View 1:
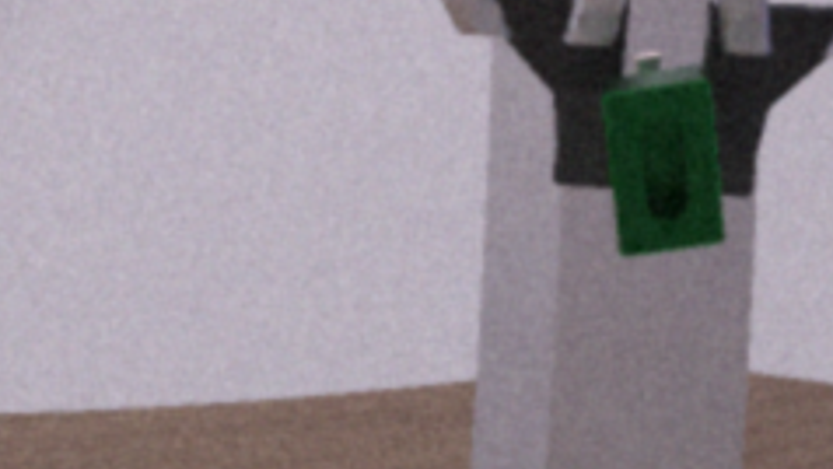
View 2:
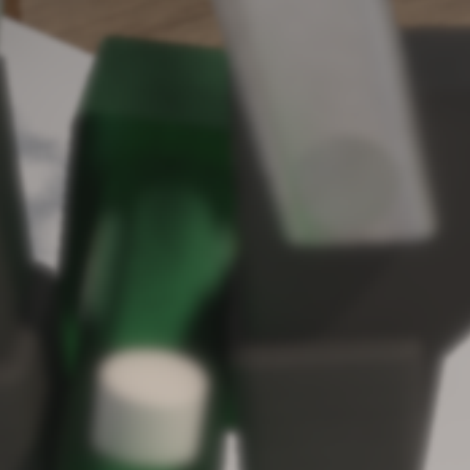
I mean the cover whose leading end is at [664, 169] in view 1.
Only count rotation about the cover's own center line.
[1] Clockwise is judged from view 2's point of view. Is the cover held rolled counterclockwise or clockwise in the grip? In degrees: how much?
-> clockwise, 12.3°
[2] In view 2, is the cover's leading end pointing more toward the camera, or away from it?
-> away
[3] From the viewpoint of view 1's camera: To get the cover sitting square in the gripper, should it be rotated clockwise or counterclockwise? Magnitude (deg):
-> clockwise, 12.3°
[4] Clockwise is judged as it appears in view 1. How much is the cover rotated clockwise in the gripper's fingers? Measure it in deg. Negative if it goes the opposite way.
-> -12.3
